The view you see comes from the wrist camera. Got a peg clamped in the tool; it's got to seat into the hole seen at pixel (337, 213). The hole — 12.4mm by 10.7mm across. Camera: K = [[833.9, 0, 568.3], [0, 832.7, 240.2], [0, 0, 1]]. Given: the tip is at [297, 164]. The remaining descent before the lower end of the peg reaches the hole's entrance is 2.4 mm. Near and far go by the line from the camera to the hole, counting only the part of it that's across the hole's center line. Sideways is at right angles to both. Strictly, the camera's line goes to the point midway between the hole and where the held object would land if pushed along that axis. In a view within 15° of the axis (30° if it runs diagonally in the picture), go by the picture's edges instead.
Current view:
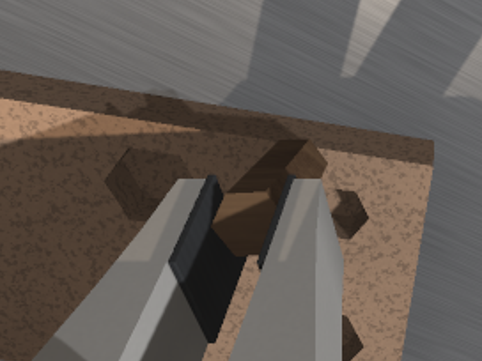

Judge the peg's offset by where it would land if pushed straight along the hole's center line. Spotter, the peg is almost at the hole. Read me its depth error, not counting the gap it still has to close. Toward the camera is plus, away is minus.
+8.8 mm

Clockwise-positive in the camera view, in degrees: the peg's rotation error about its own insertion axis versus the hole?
-13.1°

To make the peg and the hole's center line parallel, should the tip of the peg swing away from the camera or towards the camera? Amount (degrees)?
8.5 degrees towards
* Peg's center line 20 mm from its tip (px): [274, 194]
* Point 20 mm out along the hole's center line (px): [324, 265]
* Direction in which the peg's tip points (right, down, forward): [-0.11, -0.33, 0.94]
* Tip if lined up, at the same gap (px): [335, 219]
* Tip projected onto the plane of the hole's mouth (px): [299, 159]
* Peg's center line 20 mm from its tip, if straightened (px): [278, 213]
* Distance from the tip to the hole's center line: 12.9 mm
